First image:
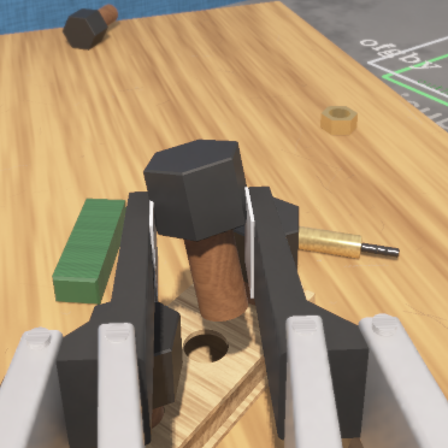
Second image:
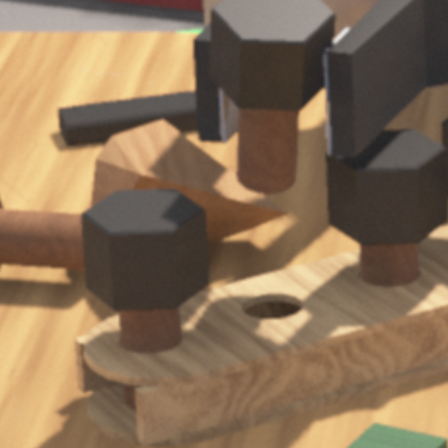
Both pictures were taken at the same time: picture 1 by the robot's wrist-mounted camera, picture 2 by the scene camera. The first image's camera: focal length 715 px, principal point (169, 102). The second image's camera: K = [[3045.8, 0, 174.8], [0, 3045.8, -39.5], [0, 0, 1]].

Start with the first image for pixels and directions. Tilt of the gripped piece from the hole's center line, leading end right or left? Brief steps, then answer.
Leading end at (224, 307)
30 mm back along its center line: (201, 205)
If it were straight, that would be at (222, 215)
The difference has a component of 20.1 px left
At about 3.92 px/mm, that's 20.1 / 3.92 = 5.1 mm
Its rear end leans asin(5.1 / 30) = 10° that way, so its leading end points right
Answer: right
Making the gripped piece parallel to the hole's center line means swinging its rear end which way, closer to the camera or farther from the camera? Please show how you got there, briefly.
If it were straight, the gripped piece would be seen about 48° from end-on
It's seen about 60° from end-on
Its rear end leans 60 - 48 = 12° farther from the camera, so its leading end points closer to the camera
Answer: closer
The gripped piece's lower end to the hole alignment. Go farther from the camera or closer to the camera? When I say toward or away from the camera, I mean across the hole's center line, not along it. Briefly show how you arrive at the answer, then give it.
The first image: leading end at (224, 307), hole at (205, 345)
The second image: leading end at (266, 175), hole at (272, 306)
Let g be the gap along the axis, d the offset away from the first image's camera, and s the offset to the right in the first image
s ≈ 5.5 mm
In the first image it looks 9.6 mm out along the axis: 0.71 g + 0.7 d - 0.01 s = 9.6
In the second image it looks 28.5 mm out along the axis: 0.91 g - 0.38 d + 0.17 s = 28.5
Solving: g = 25.3 mm, d = -11.9 mm
Answer: farther
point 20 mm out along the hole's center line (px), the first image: (204, 293)
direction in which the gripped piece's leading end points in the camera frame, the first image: [0.21, 0.95, 0.23]
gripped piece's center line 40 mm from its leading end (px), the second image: (272, 26)
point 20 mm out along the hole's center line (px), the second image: (268, 222)
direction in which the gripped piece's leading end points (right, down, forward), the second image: [-0.02, 0.84, 0.55]
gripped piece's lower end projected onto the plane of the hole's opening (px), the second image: (271, 281)
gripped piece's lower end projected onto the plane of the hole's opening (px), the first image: (225, 376)
